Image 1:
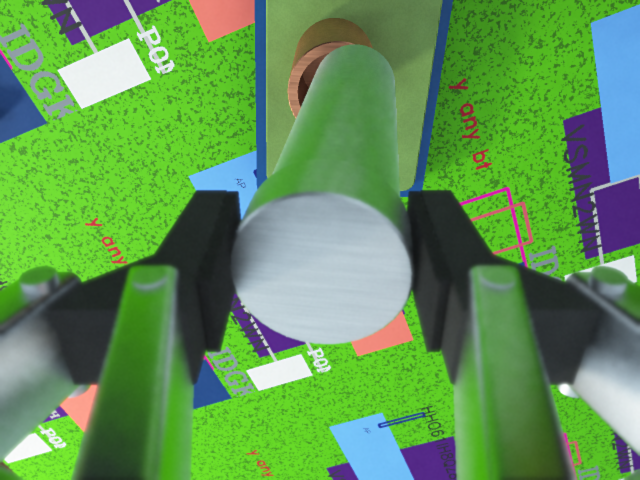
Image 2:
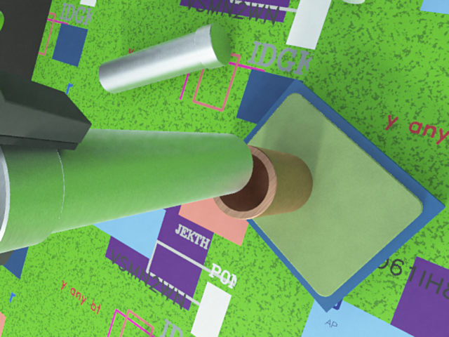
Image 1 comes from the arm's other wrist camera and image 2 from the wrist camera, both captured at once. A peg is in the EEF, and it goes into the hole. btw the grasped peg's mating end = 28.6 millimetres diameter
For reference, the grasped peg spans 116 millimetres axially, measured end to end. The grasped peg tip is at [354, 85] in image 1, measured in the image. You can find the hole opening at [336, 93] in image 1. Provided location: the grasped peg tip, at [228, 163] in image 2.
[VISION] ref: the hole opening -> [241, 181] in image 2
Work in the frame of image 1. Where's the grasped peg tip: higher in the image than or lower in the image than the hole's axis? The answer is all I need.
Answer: higher

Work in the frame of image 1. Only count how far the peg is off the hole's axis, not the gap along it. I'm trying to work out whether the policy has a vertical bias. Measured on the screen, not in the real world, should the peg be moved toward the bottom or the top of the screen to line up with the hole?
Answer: Bottom

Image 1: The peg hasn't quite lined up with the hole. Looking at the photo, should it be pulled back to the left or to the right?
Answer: It should be pulled back to the left.

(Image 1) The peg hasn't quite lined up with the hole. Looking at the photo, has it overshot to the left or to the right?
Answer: It has overshot to the right.

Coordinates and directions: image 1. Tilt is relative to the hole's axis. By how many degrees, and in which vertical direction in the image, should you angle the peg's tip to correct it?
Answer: 2° down

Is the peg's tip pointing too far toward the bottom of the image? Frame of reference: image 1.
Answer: No

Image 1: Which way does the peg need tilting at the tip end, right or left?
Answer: Left

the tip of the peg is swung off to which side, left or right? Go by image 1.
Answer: right
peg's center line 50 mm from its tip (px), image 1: [345, 136]
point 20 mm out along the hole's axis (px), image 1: [338, 108]
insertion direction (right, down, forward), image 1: [0.00, -0.51, 0.86]
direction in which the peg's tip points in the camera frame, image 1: [0.10, -0.54, 0.84]
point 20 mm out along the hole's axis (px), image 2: [222, 181]
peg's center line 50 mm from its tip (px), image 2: [159, 169]
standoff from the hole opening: 12.8 mm
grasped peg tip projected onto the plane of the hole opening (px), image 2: [240, 164]
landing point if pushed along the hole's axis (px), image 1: [352, 76]
